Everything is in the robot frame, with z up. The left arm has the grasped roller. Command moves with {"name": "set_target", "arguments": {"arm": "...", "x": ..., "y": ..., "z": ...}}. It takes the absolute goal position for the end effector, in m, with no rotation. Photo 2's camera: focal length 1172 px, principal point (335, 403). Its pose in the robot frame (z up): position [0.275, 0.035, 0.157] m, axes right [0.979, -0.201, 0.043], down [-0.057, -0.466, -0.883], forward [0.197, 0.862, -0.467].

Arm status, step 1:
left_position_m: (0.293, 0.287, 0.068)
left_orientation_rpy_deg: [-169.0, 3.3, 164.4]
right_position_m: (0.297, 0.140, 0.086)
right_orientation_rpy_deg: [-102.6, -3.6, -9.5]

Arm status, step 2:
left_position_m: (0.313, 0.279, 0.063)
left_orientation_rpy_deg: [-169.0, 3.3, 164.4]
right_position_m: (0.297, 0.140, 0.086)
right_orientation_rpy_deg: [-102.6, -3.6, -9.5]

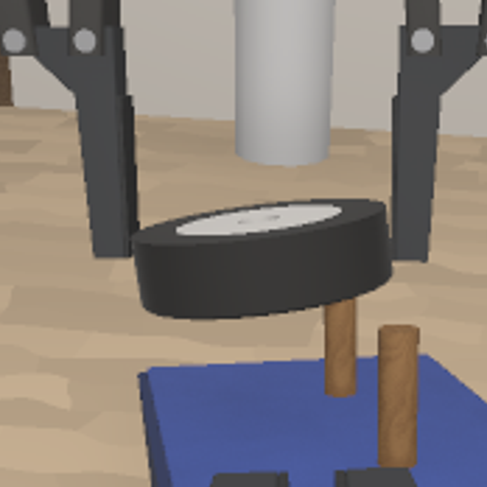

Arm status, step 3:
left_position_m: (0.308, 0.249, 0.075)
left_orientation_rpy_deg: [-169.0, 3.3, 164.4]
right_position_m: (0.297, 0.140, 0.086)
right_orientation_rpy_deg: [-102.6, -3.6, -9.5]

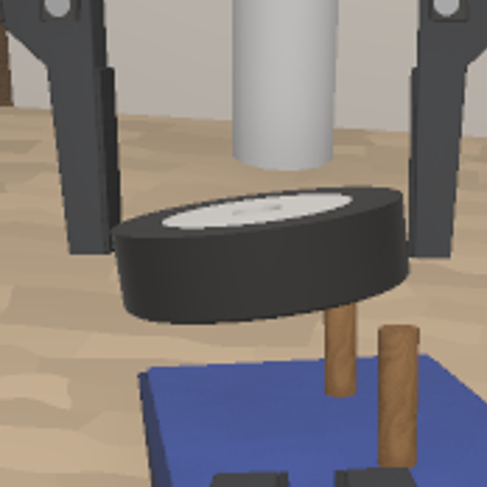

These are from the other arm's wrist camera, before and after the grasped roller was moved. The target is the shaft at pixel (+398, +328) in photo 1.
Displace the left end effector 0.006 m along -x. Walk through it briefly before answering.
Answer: Now at (0.308, 0.249, 0.075)
Move by (-0.006, 0.000, 0.000)
x: 0.308 - 0.006 = 0.302
y: 0.249 + 0.000 = 0.249
z: 0.075 + 0.000 = 0.075
Final answer: {"name": "set_target", "arguments": {"arm": "left", "x": 0.302, "y": 0.249, "z": 0.075}}
